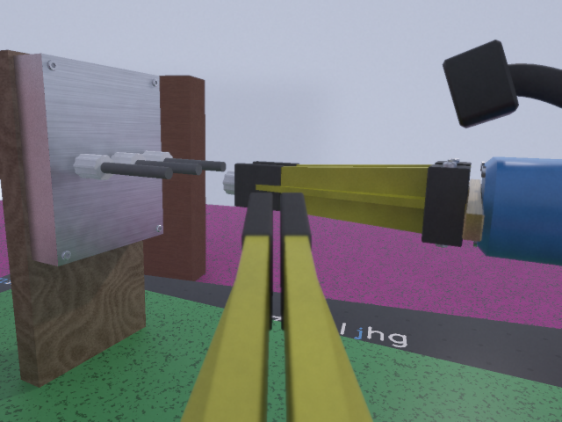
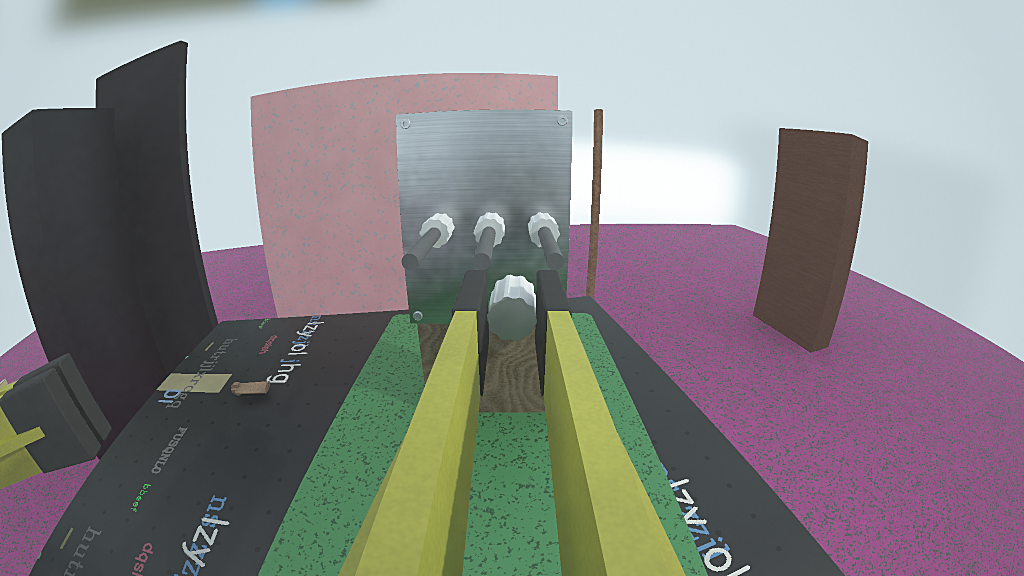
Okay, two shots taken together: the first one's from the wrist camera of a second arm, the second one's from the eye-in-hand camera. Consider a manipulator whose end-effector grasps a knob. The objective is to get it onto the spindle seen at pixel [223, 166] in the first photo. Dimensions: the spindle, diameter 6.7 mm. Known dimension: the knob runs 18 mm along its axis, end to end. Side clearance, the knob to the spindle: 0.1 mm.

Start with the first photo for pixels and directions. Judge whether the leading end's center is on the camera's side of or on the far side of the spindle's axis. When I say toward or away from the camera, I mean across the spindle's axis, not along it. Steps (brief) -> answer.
The first photo: leading end at (229, 182), spindle at (223, 166)
The second photo: leading end at (513, 295), spindle at (555, 261)
Let g be the gap along the axis, d the offset away from the first photo's camera, and s the offset downward in the first photo
s ≈ 9.5 mm
In the first photo it looks 4.4 mm out along the axis: 0.84 g + 0.54 d - 0.01 s = 4.4
In the second photo it looks -17.2 mm across the axis (right is positive): 0.88 d - 0.48 s = -17.2
Solving: g = 14.6 mm, d = -14.4 mm
So: Camera's side
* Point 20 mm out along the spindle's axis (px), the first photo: (249, 168)
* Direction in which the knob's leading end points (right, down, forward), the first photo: [-0.88, -0.15, 0.45]
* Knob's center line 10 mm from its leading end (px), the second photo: (512, 308)
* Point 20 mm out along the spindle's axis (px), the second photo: (561, 279)
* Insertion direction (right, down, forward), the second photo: [0.00, -0.36, 0.93]
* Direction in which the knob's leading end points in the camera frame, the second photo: [0.04, -0.39, 0.92]
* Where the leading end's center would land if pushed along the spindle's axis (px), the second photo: (513, 280)
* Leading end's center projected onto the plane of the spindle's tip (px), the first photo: (210, 180)
